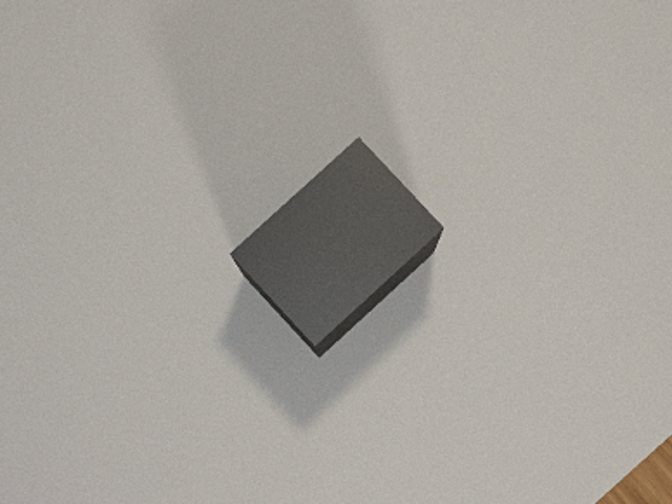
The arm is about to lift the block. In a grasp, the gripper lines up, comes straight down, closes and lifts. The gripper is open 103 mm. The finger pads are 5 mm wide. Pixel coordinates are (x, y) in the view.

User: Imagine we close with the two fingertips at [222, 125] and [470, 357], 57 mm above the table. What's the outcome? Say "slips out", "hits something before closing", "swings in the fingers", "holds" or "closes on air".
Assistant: closes on air
